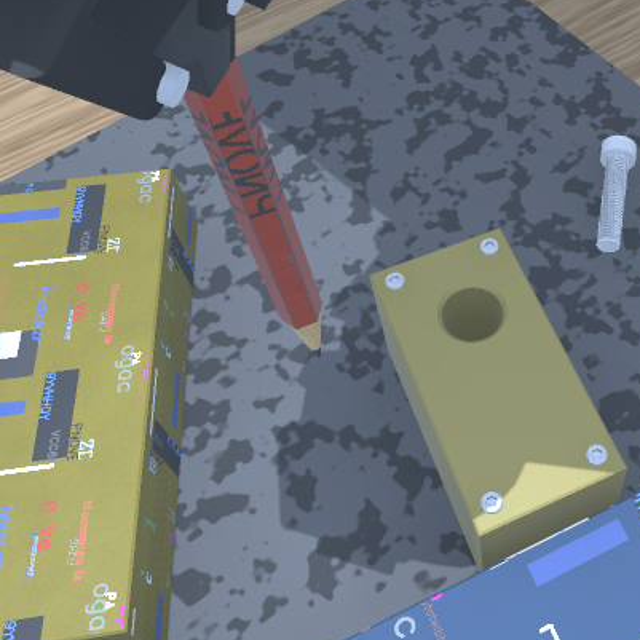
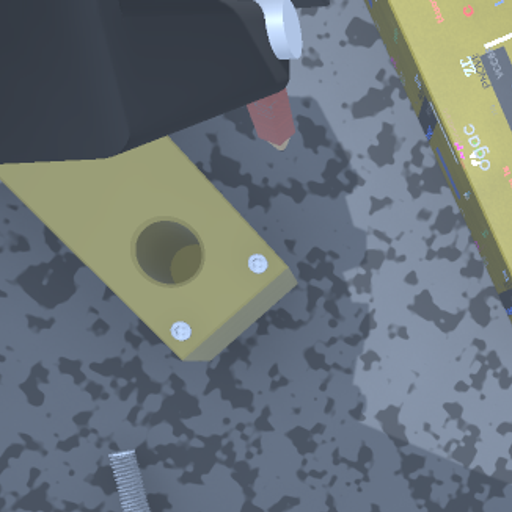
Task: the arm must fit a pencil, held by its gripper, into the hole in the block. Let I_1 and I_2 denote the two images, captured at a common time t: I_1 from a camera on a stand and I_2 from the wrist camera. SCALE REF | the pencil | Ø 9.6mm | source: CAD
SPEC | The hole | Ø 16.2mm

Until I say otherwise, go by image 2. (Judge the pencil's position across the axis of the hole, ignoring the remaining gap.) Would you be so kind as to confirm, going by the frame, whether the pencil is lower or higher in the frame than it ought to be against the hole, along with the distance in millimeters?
Higher, 25.6 mm

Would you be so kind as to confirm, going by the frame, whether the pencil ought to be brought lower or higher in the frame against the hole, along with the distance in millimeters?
Lower, 25.6 mm

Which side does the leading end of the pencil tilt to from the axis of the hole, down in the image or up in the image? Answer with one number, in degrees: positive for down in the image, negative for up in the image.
0

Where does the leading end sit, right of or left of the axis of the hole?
Right

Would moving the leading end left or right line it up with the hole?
Left
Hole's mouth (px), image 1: (472, 311)
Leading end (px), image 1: (319, 355)
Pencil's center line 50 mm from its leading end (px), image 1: (273, 240)
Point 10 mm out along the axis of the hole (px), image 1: (470, 292)
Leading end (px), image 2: (282, 150)
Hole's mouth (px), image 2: (167, 252)
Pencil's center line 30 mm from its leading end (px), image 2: (271, 112)
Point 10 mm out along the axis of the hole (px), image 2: (158, 246)
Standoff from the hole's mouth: 5.7 mm
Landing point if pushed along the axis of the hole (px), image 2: (283, 156)
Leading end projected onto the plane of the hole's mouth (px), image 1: (323, 366)
